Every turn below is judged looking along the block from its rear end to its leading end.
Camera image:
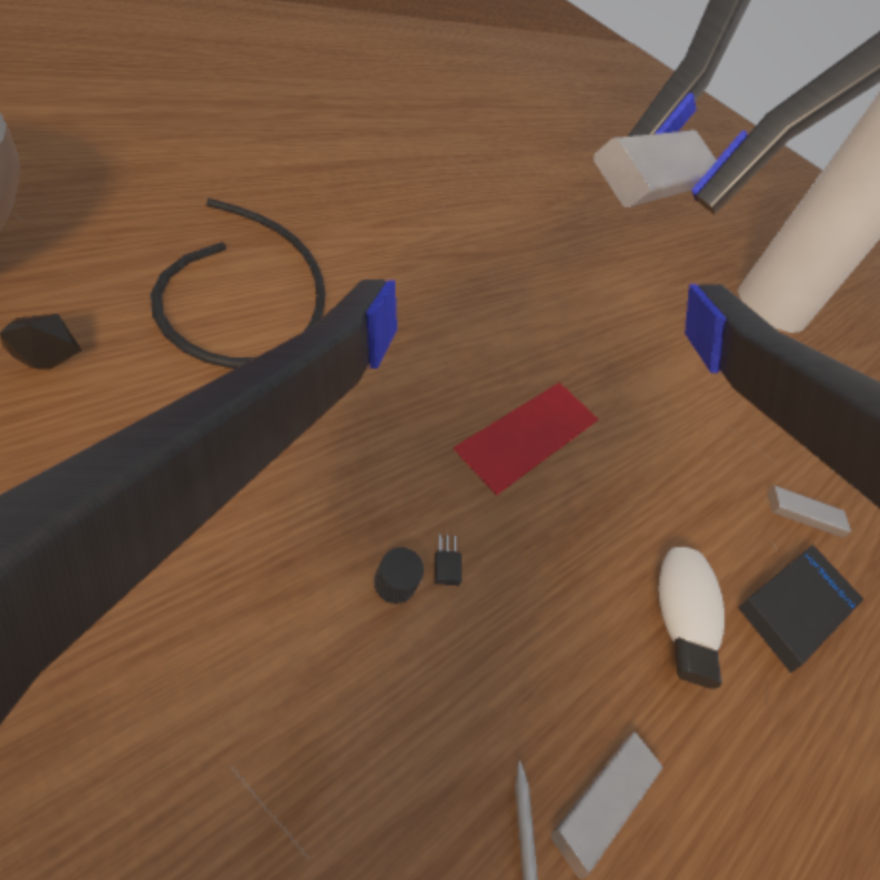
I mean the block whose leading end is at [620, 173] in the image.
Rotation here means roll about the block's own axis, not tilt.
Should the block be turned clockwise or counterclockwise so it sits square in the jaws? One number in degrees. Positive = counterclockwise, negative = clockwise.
-18
